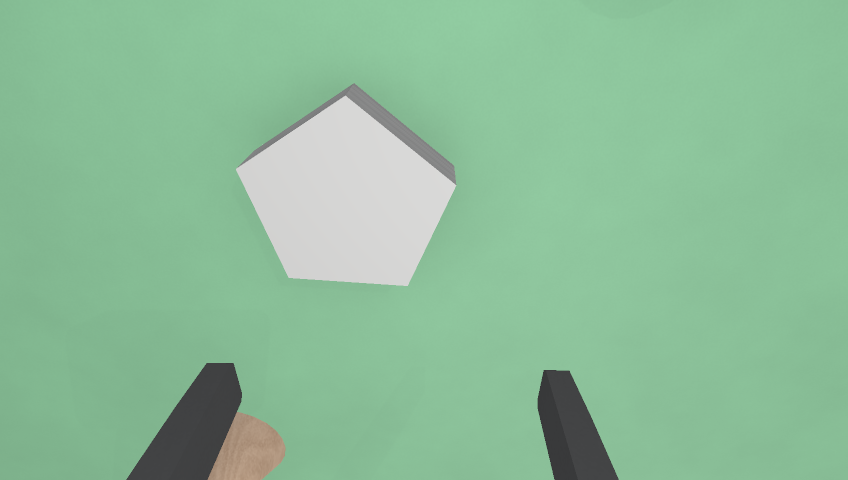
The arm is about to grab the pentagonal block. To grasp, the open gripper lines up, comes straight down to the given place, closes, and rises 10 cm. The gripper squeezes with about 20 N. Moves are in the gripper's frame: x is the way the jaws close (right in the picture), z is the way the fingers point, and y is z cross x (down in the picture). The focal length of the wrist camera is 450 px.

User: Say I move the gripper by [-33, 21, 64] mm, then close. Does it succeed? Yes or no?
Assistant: No

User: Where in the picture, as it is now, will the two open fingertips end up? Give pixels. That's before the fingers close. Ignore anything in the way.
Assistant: [225, 297] and [426, 301]

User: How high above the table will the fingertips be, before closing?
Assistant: 14 mm

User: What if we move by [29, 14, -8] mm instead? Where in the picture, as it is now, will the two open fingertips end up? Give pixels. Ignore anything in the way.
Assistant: [337, 435] and [638, 442]

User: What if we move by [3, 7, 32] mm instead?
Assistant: [283, 322] and [528, 328]

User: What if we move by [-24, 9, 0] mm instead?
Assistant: [164, 396] and [456, 403]

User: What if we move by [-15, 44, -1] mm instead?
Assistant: [218, 470] and [476, 475]
